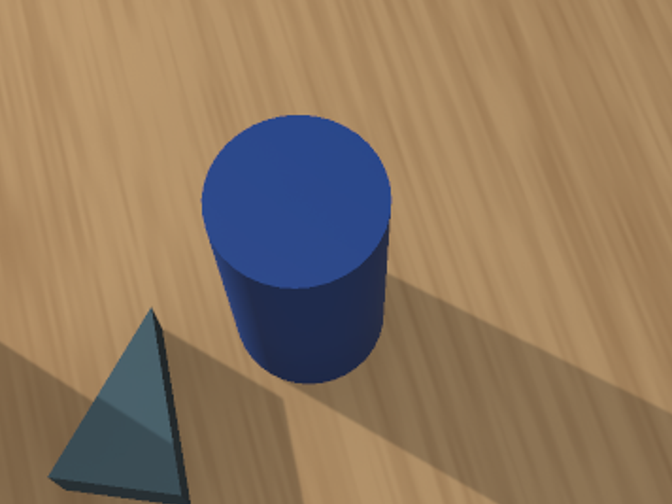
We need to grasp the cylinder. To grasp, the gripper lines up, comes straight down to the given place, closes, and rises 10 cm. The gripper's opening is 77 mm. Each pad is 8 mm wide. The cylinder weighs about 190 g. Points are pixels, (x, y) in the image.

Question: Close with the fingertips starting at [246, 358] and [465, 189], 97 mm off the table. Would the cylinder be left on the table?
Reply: Yes.
